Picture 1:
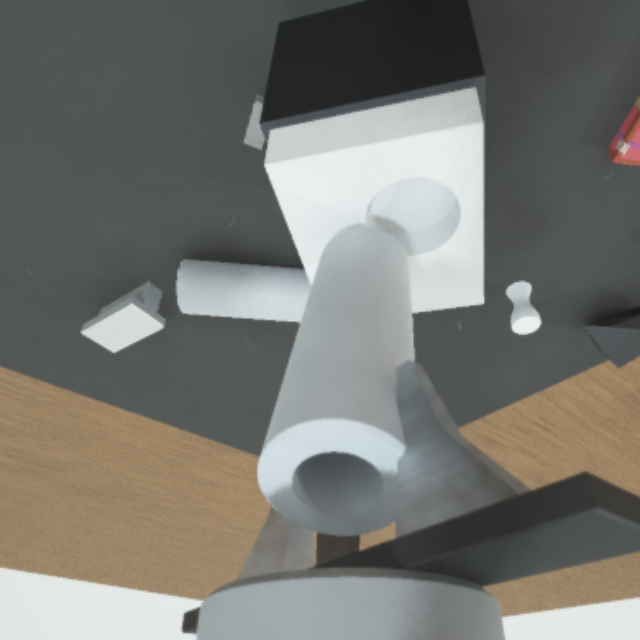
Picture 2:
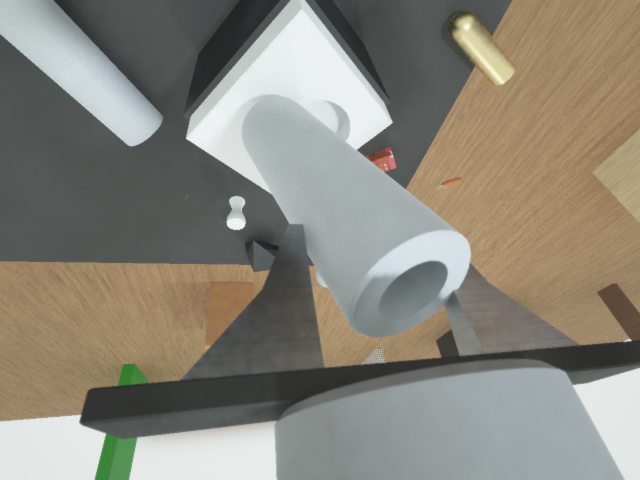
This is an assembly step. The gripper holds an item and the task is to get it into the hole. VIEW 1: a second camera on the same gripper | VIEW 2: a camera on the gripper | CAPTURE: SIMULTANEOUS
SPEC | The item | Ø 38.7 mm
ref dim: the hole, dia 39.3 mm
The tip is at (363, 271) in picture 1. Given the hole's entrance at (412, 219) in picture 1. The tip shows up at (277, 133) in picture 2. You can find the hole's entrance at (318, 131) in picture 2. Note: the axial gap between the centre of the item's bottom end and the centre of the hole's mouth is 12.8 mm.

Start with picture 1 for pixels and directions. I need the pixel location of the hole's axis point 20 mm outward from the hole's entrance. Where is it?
(414, 253)
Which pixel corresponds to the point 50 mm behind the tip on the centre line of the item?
(356, 329)
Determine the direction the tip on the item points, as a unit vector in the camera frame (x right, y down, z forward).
[0.08, -0.59, 0.80]
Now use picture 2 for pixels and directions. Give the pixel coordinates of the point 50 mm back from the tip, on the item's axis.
(311, 172)
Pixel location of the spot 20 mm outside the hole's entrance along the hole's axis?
(322, 152)
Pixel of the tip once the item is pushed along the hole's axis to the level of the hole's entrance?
(276, 120)
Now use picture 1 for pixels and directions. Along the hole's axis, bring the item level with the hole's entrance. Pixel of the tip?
(363, 250)
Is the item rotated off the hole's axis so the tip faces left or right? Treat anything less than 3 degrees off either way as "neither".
neither
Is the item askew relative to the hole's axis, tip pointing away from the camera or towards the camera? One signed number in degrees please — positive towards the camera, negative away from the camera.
-21
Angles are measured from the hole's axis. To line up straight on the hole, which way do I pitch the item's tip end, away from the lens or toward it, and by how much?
Toward the lens, 21°
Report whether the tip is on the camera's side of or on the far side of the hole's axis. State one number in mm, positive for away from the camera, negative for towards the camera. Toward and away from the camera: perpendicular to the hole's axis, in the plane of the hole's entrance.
15.1
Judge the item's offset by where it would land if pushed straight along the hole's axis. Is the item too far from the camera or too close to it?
Too far from the camera, by 15.1 mm.
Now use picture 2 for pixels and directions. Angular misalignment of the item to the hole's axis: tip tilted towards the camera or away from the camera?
away
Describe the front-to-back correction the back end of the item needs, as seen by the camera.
Leaning away from the camera
